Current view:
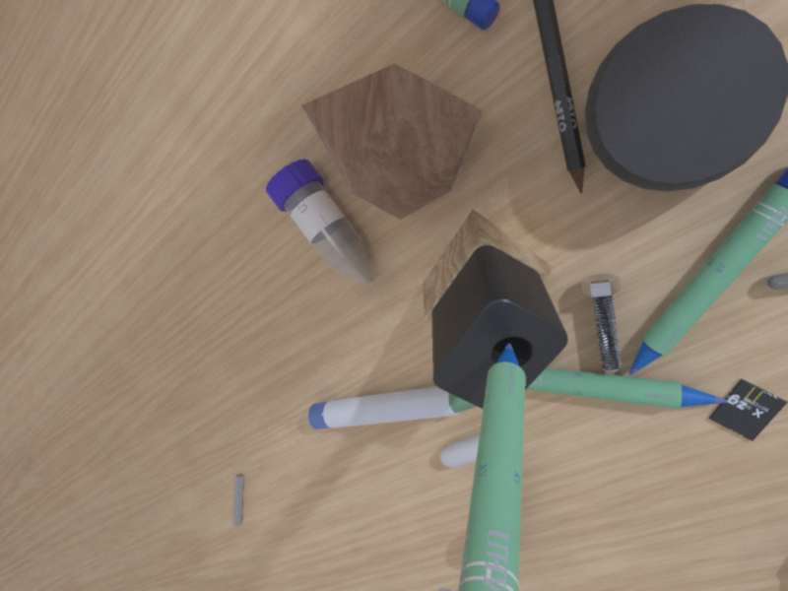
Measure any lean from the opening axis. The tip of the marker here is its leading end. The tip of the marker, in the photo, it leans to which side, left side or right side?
right
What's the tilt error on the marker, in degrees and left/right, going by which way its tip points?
11.2° right
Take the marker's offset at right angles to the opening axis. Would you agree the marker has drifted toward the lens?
Yes
